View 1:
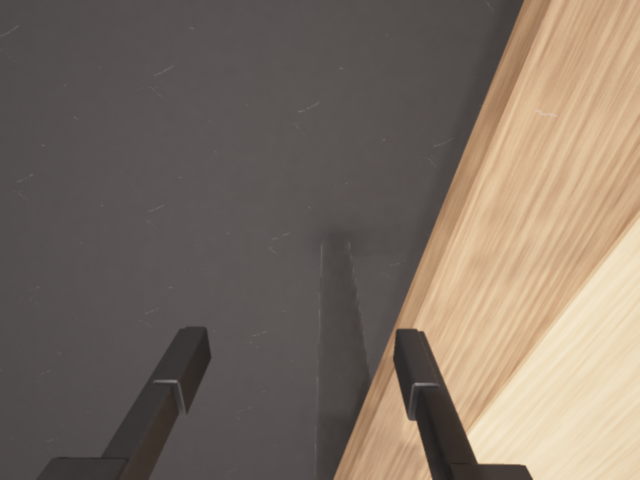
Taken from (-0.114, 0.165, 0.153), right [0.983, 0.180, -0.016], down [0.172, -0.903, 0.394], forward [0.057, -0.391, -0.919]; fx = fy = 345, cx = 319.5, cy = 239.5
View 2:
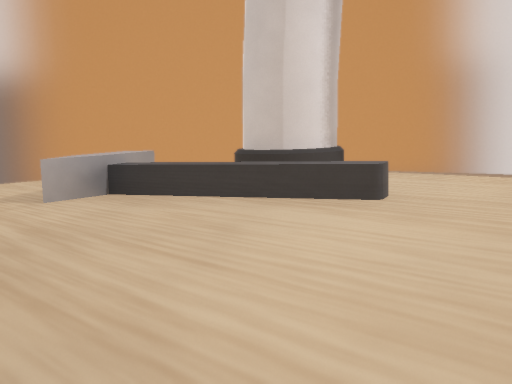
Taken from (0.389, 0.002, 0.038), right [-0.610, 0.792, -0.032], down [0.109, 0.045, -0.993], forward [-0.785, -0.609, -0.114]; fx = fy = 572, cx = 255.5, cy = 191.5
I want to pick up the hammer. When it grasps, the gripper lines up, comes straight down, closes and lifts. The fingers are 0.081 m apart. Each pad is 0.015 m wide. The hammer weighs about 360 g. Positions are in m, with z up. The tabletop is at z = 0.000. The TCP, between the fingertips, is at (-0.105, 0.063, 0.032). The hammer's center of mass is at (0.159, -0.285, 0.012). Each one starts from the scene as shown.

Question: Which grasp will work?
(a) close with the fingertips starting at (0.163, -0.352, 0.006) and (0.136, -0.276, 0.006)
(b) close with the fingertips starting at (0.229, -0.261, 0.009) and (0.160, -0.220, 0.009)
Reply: (a)
